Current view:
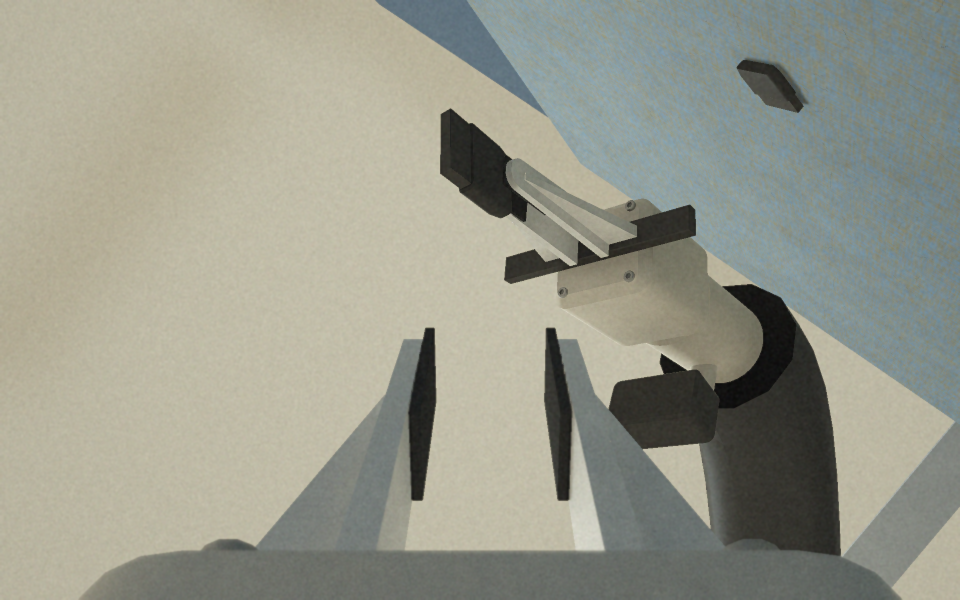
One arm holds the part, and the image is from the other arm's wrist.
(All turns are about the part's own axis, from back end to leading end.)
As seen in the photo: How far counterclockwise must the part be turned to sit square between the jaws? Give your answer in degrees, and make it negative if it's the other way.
-9
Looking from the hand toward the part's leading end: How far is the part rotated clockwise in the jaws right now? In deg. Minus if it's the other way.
9
